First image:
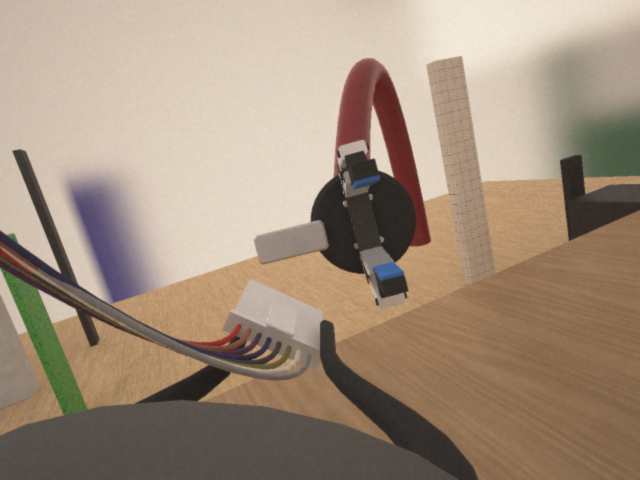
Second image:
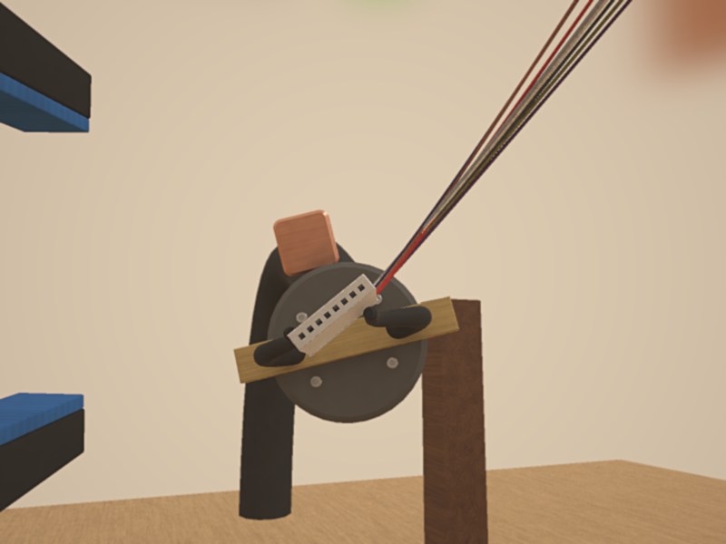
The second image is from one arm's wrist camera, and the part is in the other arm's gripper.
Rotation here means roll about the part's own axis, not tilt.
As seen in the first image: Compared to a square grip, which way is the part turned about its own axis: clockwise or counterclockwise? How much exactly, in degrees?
clockwise, 26°

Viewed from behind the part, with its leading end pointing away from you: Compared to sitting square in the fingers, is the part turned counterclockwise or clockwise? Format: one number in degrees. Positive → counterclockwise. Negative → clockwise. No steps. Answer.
-26

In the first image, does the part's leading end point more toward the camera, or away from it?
away
